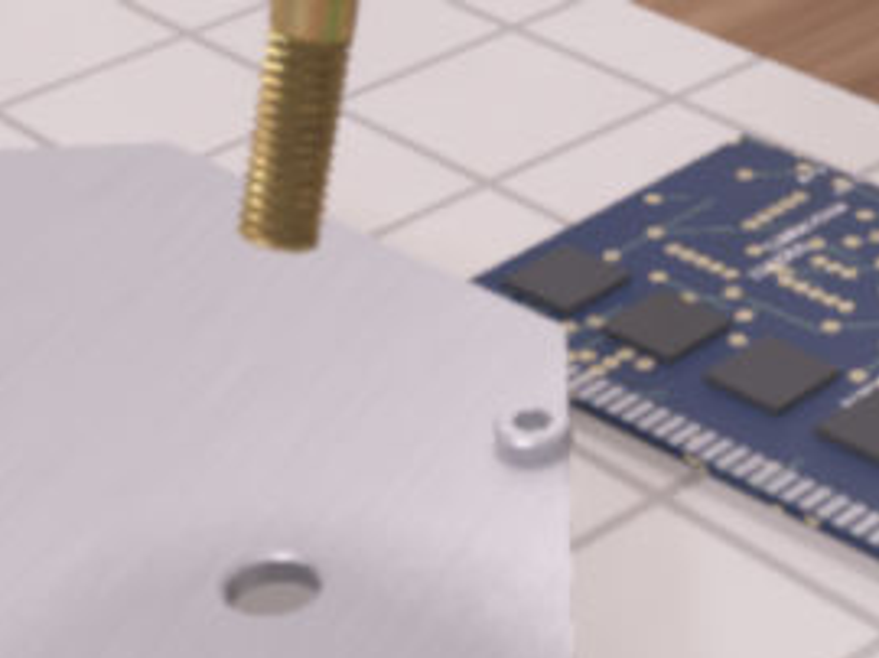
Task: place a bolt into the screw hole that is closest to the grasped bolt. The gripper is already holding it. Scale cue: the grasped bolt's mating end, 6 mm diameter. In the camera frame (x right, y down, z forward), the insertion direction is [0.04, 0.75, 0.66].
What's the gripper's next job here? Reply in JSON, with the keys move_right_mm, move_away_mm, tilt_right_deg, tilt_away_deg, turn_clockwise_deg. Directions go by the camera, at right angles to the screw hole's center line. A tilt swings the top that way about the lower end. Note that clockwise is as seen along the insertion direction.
{"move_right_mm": -4.1, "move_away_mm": -1.0, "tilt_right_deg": -17, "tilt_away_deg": -9, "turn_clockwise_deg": 0}
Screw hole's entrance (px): (272, 583)
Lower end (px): (278, 239)
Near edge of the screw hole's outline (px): (275, 611)
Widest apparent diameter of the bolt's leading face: 85 px
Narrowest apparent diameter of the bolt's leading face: 26 px
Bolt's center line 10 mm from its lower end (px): (300, 97)
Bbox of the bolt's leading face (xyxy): [236, 224, 319, 254]
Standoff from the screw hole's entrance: 28.4 mm
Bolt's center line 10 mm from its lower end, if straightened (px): (259, 104)
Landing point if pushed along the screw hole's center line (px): (324, 568)
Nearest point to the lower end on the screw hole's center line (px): (219, 253)
